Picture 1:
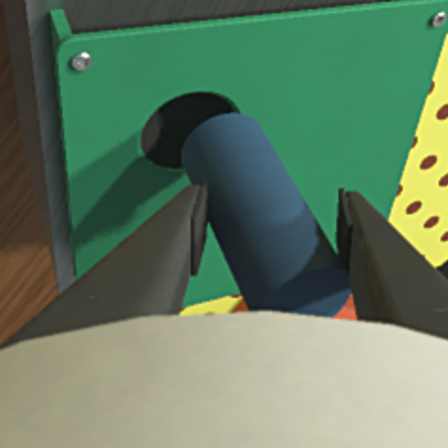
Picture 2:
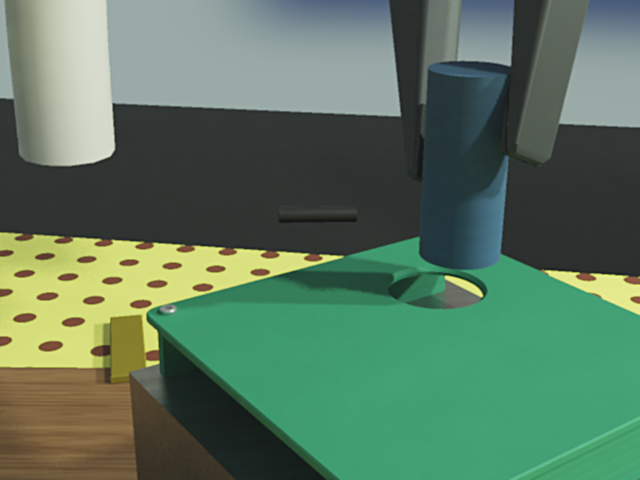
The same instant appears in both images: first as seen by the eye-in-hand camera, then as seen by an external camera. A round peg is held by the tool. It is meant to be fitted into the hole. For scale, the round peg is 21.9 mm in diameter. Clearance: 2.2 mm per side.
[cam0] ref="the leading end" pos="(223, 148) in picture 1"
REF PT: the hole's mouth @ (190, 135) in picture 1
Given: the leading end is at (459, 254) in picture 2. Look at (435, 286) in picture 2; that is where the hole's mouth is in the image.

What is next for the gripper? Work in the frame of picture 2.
Move the round peg 6.0 mm left. Then push it straight in.

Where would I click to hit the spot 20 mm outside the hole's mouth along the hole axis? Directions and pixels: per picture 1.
(215, 186)

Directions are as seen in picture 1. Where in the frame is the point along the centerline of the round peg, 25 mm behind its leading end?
(259, 217)

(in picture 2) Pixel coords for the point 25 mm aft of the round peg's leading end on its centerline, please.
(465, 166)

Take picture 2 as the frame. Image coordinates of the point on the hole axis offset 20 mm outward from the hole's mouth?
(439, 219)

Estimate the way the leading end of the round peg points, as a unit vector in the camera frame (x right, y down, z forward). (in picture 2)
[-0.01, 0.93, 0.36]

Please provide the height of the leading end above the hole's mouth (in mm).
10.7

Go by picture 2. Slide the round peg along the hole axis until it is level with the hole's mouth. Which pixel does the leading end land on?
(456, 289)

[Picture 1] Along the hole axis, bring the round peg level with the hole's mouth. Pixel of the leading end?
(209, 122)

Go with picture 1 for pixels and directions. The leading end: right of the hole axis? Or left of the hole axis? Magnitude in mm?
5.9 mm right

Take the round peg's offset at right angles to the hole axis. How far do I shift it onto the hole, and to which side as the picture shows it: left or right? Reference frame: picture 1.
5.9 mm to the left
